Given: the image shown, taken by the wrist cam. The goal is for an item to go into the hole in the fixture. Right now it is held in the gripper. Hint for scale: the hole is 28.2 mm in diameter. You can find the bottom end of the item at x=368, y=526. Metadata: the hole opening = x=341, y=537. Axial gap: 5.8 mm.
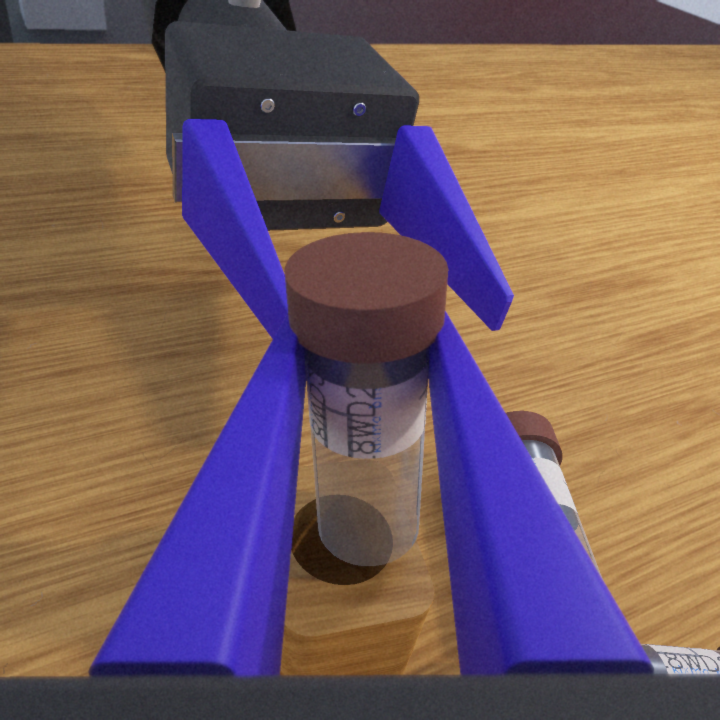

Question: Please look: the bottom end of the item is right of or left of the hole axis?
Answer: right
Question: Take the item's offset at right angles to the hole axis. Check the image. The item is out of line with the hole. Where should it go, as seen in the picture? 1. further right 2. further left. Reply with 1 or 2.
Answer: 2
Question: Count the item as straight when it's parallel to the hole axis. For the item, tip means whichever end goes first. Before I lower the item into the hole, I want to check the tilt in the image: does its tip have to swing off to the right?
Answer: No
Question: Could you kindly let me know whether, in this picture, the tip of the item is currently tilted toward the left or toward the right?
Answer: The tip is tilted toward the right.
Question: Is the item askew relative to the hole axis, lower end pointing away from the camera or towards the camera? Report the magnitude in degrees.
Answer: towards, 3°
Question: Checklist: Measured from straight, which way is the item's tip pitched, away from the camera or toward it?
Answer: The tip is pitched 3° toward the camera.
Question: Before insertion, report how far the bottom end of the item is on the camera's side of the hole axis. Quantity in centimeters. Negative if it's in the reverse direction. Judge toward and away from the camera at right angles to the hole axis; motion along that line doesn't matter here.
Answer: -0.12
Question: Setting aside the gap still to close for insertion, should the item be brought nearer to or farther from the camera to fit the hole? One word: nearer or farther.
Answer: nearer
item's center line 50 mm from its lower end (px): x=367, y=375
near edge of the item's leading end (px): x=360, y=563
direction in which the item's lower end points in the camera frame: [0.01, 0.81, 0.59]
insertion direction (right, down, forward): [-0.13, 0.75, 0.65]
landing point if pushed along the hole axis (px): x=365, y=538
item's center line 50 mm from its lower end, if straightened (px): x=401, y=390
